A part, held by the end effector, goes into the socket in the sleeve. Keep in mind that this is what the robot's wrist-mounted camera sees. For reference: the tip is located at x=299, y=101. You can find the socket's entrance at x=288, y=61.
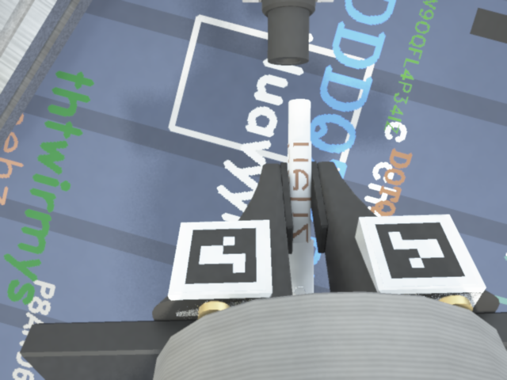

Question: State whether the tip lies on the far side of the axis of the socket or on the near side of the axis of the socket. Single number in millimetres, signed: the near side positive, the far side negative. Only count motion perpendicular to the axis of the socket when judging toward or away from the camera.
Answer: 0
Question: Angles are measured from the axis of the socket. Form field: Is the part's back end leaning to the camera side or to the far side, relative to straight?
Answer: The back end leans 5° to the camera side.
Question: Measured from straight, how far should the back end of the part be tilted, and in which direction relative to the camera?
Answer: 5°, away from the camera
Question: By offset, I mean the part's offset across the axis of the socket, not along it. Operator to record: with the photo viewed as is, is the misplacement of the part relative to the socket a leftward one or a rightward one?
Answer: Rightward
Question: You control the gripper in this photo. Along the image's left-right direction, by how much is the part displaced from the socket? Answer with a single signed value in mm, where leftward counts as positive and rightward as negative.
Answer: -3 mm
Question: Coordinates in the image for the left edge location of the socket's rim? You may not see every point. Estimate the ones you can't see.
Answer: x=276, y=61
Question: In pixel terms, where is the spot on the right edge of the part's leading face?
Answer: x=310, y=101
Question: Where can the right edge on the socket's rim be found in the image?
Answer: x=300, y=61
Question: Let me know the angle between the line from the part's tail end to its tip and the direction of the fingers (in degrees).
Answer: 49
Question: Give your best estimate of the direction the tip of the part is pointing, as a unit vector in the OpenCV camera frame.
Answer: [0.00, -1.00, -0.03]
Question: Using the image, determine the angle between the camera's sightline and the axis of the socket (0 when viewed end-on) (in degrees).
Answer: 78
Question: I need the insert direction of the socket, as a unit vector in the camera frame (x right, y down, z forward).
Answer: [0.00, -0.99, -0.11]
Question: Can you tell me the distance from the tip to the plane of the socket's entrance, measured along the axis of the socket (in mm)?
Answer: 10
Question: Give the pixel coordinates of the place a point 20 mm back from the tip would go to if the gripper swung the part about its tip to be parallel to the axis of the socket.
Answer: x=298, y=175
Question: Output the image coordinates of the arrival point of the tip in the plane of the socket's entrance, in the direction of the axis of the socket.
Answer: x=299, y=61
